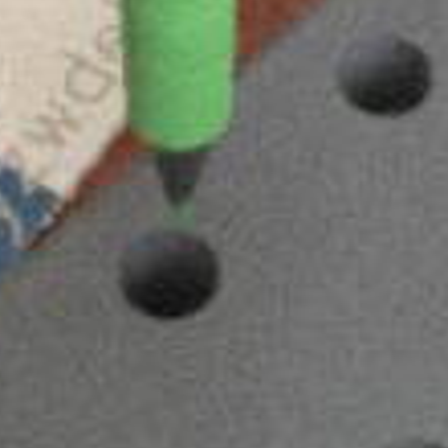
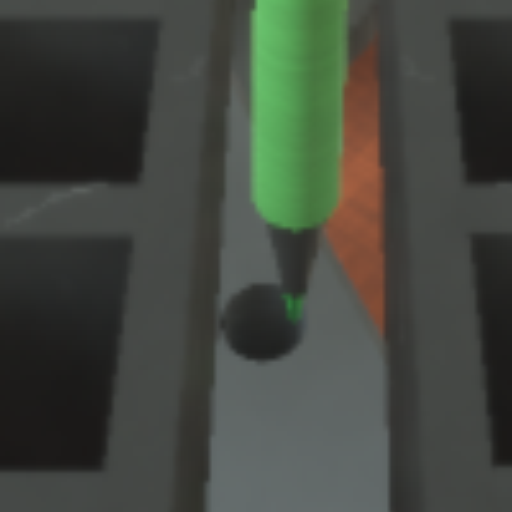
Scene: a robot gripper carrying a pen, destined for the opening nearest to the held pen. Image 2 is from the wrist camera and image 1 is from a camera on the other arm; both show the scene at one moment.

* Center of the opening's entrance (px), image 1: [168, 273]
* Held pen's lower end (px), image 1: [179, 216]
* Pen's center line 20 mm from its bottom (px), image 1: [177, 85]
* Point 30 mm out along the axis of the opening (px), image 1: [166, 79]
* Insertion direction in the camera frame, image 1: [0.02, 0.50, 0.87]
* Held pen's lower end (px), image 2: [294, 317]
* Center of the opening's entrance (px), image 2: [264, 321]
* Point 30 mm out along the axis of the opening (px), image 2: [264, 107]
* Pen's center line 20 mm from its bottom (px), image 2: [297, 174]
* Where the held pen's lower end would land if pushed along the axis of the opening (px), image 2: [294, 340]
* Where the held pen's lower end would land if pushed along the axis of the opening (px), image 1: [179, 236]
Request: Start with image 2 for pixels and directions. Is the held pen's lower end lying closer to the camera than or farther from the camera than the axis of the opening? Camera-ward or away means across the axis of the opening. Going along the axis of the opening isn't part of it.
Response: Closer
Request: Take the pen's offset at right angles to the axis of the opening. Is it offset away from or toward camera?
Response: Toward
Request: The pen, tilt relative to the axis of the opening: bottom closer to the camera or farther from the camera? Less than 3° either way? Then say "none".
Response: none
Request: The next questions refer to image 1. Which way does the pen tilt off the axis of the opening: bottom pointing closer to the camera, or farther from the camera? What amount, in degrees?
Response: 0°
